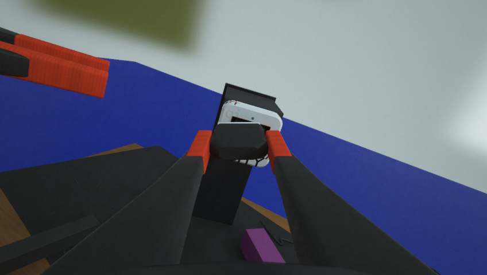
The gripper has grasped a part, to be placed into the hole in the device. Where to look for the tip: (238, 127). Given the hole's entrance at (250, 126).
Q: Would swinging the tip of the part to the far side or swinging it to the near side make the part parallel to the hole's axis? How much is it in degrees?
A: 1° to the far side
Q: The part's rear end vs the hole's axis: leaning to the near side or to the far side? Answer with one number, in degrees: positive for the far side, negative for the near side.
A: 1
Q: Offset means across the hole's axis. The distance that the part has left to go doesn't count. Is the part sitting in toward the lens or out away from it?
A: in
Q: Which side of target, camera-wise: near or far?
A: Near.
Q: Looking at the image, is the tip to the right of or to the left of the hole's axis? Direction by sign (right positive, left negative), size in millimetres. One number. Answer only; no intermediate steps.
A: -8
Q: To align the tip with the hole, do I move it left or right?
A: Right
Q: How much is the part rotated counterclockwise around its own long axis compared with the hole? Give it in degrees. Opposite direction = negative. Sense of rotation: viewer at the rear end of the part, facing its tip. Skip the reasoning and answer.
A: 16
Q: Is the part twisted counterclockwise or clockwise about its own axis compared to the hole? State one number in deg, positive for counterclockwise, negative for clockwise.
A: 16
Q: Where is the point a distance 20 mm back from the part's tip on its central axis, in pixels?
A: (238, 136)
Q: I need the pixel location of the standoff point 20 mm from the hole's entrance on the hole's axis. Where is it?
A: (251, 135)
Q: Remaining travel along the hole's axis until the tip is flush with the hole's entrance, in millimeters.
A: Can't tell exactly from this far: probably 0 to 15 mm. A closer look would settle it.
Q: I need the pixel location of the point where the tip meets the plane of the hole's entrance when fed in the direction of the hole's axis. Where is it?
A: (238, 122)
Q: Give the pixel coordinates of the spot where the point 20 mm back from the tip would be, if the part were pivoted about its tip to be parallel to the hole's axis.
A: (239, 136)
